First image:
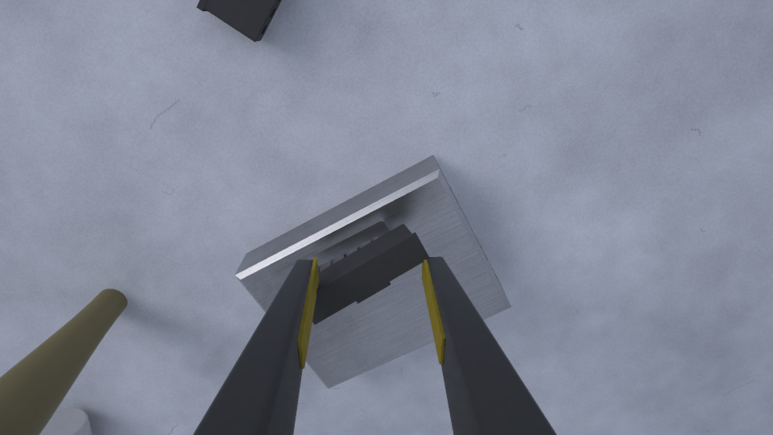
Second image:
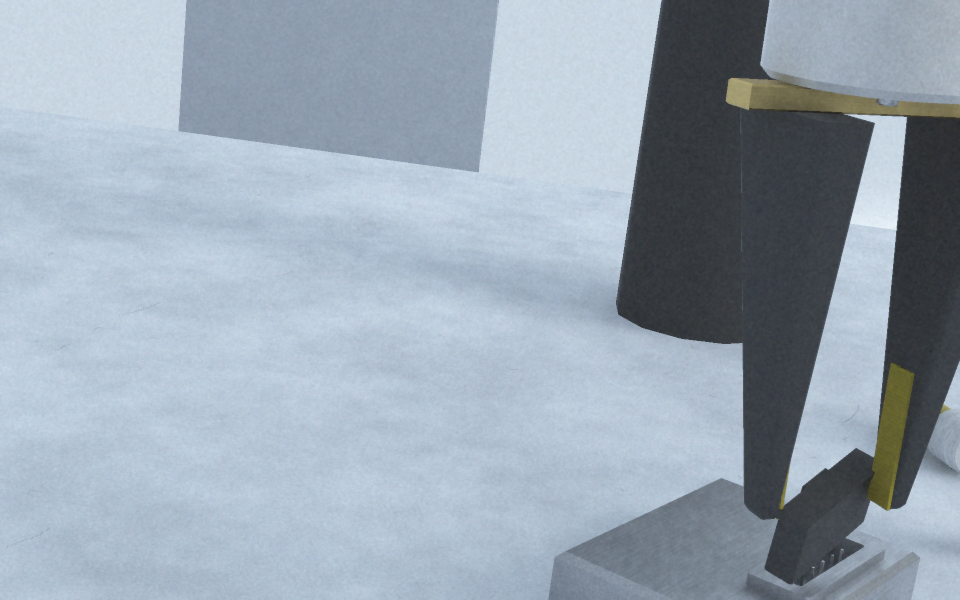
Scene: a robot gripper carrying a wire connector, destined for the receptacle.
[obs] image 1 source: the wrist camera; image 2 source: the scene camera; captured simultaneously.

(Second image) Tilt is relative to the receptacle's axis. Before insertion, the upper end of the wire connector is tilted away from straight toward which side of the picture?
Right

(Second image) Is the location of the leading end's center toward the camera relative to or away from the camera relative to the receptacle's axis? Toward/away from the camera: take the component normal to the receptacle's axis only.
Toward

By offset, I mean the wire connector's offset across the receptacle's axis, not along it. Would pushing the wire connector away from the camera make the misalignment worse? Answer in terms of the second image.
No

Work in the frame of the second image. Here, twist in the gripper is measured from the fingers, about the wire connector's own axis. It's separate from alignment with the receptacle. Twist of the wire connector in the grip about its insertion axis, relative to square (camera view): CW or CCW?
CCW

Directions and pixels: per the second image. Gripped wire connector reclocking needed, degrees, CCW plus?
-28.5°

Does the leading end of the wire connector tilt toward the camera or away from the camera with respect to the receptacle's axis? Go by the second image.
Away

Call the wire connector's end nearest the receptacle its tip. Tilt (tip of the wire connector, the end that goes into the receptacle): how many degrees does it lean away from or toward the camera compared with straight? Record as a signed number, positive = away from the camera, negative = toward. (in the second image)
14.6°
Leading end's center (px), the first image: [360, 261]
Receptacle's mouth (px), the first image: [337, 269]
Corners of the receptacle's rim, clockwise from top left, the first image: [285, 282], [377, 235], [390, 255], [299, 300]
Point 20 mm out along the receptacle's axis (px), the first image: [332, 300]
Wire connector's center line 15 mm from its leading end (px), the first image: [364, 274]
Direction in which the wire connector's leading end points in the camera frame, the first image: [-0.12, -0.18, 0.98]
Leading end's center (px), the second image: [815, 544]
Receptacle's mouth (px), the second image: [819, 559]
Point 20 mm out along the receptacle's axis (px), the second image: [832, 492]
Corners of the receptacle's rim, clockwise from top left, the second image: [769, 573], [836, 534], [865, 545], [800, 586]
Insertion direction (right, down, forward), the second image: [-0.12, 0.95, 0.28]
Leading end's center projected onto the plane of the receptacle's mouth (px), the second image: [808, 576]
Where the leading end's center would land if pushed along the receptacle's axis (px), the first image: [361, 248]

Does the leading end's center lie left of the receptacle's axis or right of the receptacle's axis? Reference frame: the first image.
Right

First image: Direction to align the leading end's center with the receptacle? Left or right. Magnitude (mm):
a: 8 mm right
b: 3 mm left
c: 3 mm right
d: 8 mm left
d
